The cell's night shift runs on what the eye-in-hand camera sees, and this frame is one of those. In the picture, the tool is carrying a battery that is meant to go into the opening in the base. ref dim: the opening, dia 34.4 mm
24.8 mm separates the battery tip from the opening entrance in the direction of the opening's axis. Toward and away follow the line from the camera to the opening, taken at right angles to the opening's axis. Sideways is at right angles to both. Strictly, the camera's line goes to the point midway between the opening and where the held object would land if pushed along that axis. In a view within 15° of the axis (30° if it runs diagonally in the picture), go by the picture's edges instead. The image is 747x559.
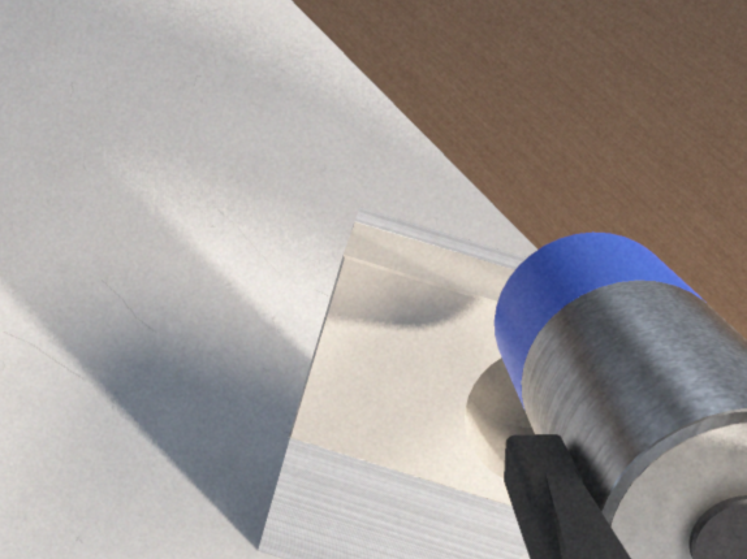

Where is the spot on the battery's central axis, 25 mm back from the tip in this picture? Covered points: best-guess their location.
(631, 384)
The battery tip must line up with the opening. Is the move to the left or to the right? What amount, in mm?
14.6 mm left
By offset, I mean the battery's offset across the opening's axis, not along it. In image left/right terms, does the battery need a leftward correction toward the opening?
Yes
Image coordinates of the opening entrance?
(543, 418)
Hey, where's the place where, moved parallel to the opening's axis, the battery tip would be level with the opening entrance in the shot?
(563, 278)
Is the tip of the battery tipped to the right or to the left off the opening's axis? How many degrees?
4° left
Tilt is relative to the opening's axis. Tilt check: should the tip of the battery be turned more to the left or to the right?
right
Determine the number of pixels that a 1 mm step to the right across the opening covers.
4.6
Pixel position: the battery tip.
(584, 317)
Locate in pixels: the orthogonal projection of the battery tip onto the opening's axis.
(560, 476)
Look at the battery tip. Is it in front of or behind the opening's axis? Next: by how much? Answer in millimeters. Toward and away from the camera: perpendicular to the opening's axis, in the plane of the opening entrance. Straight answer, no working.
28.9 mm in front
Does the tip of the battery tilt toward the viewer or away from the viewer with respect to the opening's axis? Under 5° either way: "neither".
Toward
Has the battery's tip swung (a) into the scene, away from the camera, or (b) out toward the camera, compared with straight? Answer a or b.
b
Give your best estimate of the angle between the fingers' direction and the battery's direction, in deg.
0
